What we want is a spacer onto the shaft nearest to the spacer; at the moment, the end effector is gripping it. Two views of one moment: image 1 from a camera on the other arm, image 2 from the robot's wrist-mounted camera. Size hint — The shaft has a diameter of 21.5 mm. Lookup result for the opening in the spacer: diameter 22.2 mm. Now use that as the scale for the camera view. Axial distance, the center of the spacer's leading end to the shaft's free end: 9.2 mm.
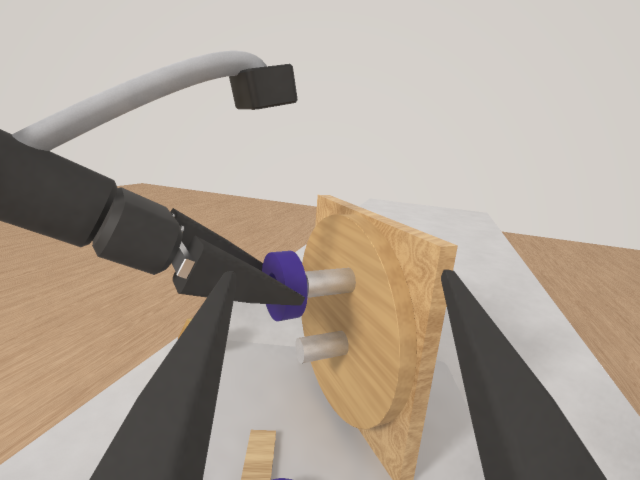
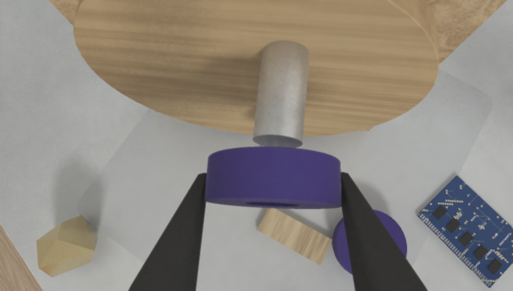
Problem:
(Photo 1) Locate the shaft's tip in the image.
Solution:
[304, 284]

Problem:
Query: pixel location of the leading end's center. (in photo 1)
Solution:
[293, 283]

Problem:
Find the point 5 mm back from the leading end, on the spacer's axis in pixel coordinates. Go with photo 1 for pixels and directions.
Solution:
[287, 284]

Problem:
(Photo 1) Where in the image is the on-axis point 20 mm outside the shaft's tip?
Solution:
[280, 287]

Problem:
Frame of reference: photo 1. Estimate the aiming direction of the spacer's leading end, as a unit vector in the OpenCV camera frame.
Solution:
[0.89, -0.06, 0.46]

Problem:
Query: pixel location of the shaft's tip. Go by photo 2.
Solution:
[277, 142]

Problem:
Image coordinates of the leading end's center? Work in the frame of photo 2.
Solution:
[273, 162]

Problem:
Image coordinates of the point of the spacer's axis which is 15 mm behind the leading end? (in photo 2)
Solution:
[272, 198]

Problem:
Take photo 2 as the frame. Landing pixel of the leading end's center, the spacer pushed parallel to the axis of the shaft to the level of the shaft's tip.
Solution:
[275, 141]

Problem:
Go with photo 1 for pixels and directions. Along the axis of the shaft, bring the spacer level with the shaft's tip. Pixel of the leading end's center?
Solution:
[303, 282]

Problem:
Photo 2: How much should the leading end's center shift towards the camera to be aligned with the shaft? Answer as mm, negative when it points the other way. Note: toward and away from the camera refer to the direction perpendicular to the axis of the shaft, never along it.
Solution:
-1

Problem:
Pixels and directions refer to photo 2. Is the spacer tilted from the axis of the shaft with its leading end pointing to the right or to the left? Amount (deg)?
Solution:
Left, 4 degrees

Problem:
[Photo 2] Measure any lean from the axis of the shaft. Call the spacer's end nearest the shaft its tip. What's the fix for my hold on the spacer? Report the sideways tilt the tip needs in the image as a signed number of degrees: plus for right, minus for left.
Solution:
4°
